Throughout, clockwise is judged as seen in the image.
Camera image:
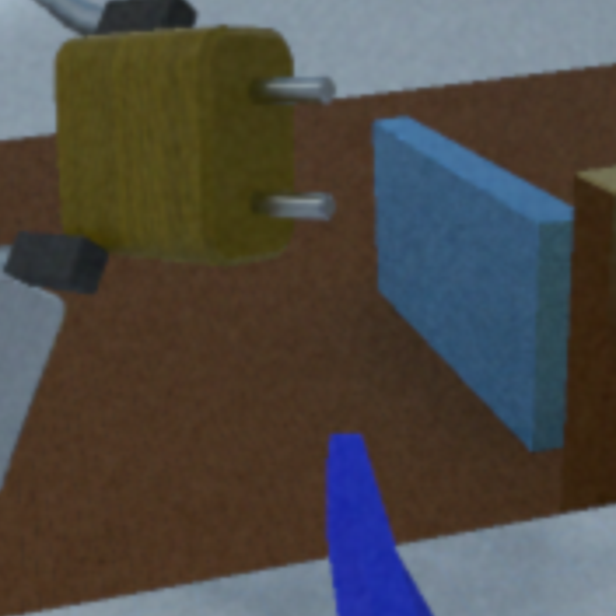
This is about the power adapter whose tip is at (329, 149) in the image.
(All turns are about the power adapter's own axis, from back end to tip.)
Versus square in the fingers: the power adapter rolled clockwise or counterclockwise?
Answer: Counterclockwise
